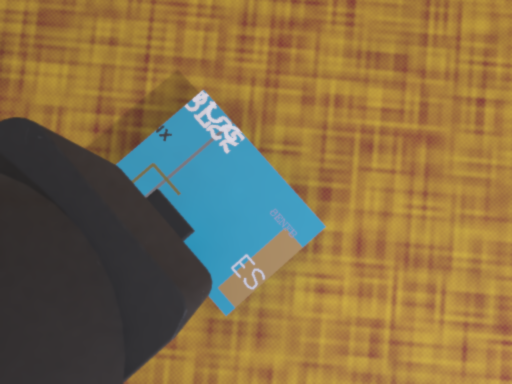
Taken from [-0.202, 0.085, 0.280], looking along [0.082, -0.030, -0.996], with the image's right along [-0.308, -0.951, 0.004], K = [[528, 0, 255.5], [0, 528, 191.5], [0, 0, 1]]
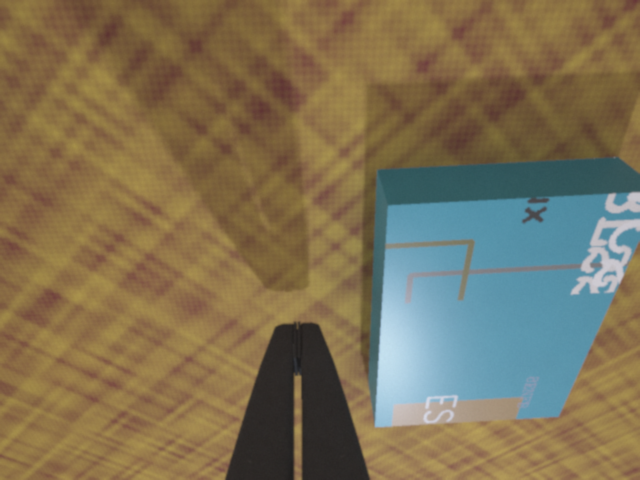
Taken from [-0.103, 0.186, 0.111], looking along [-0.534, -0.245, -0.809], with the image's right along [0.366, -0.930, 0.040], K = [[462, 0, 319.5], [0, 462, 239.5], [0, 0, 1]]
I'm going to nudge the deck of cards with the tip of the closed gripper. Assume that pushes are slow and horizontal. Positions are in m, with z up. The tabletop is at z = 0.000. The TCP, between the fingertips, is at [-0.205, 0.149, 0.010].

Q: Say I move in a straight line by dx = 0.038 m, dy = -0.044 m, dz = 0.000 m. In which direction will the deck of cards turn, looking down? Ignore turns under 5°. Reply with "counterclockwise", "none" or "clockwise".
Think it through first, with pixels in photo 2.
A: The push goes from [297, 330] to [482, 279].
In photo 2, it goes mostly right.
The center of mass is at [480, 310].
The push's line passes above the center of mass.
Pushing right, above the center of mass, turns it clockwise.
Answer: clockwise

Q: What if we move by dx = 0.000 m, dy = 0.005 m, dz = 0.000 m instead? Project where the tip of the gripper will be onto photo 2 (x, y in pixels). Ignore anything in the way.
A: [283, 327]

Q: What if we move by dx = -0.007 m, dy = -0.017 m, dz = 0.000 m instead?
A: [339, 355]

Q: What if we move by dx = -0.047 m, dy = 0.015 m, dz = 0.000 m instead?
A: [213, 406]
